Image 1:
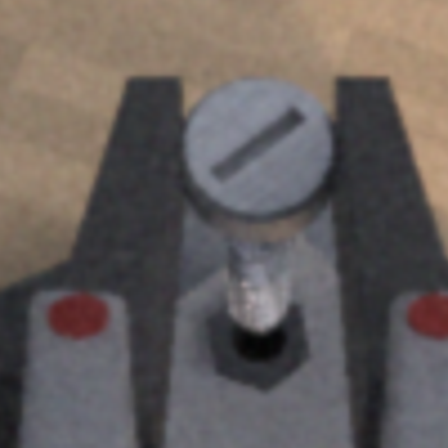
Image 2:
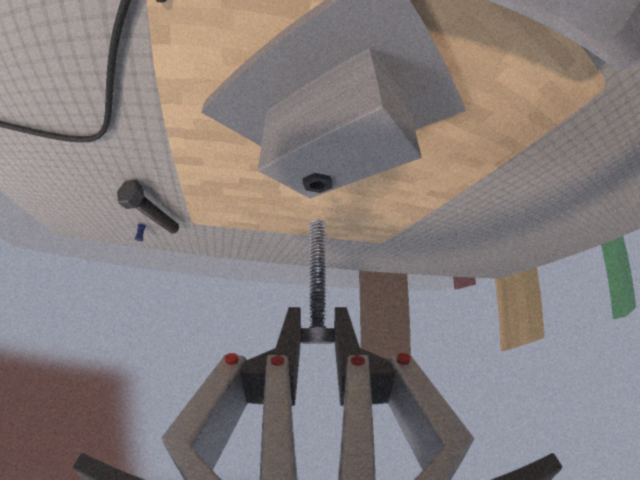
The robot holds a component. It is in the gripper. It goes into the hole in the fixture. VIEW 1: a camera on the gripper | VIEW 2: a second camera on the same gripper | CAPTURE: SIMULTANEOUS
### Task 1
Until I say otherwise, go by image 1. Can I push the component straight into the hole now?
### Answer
Yes. It's lined up and straight, so guide it straight in.
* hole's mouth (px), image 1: (258, 337)
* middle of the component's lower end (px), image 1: (258, 302)
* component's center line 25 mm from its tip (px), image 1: (258, 246)
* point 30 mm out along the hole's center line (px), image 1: (259, 283)
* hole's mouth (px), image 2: (317, 185)
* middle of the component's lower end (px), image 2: (317, 222)
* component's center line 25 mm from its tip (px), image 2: (317, 273)
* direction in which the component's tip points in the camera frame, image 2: [0.00, -0.94, 0.33]
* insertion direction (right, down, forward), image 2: [0.00, -0.94, 0.33]
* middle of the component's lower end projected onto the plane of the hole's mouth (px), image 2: (317, 185)
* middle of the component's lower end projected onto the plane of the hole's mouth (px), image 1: (257, 337)

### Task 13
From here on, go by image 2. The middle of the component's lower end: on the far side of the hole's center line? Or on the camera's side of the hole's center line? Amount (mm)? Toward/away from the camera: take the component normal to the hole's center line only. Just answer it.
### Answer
0.0 mm
